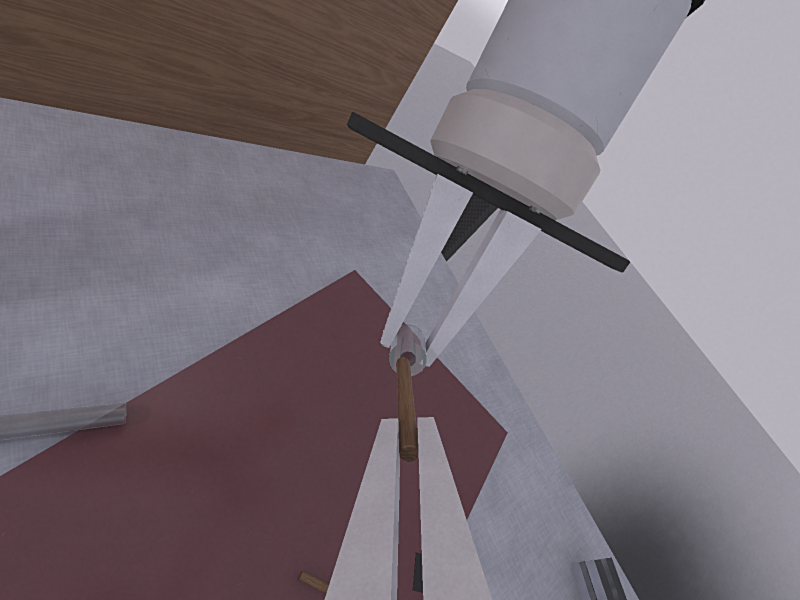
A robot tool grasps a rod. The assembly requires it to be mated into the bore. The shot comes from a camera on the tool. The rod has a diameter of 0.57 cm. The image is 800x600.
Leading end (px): (402, 363)
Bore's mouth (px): (407, 359)
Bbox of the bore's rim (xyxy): [399, 351, 416, 366]
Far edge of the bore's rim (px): (407, 366)
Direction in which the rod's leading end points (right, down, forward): [-0.03, -0.30, 0.95]
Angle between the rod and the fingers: 6°
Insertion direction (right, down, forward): [0.03, -0.24, 0.97]
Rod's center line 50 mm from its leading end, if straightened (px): (399, 431)
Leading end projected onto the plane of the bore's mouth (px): (403, 354)
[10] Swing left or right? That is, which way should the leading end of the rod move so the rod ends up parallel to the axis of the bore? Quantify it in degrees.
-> Right, 3°
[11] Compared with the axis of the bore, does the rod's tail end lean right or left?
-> Right
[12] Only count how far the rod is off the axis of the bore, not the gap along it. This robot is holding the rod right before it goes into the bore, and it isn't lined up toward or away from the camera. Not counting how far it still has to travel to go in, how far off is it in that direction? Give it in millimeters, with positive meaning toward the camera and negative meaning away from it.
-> +1.9 mm
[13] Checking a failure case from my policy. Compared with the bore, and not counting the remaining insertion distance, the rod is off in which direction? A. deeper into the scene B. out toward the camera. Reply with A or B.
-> B
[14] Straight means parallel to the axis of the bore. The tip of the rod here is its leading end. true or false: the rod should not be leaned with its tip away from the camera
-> false
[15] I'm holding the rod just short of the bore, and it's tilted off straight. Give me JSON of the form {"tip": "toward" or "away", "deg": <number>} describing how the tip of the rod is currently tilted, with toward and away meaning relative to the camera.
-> {"tip": "toward", "deg": 4}
